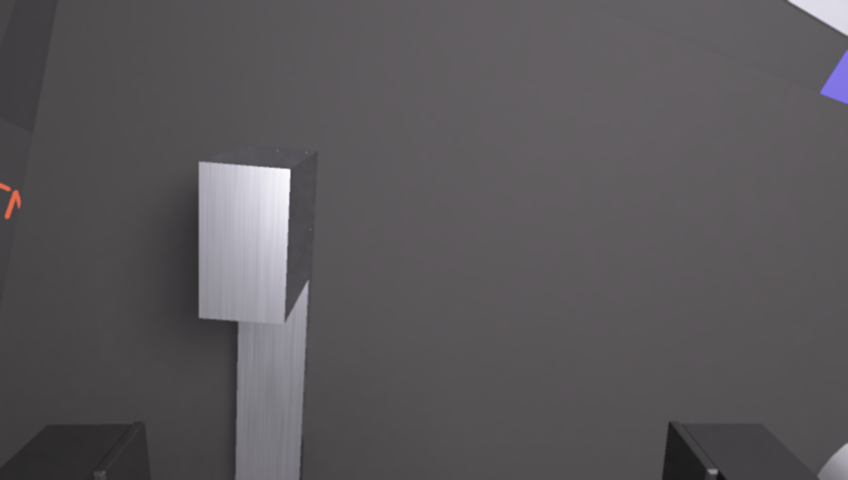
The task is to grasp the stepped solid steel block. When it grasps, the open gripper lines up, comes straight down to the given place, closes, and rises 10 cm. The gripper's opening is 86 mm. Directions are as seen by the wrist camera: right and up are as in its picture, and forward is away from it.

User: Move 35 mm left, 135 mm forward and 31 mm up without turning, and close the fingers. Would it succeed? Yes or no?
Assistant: Yes
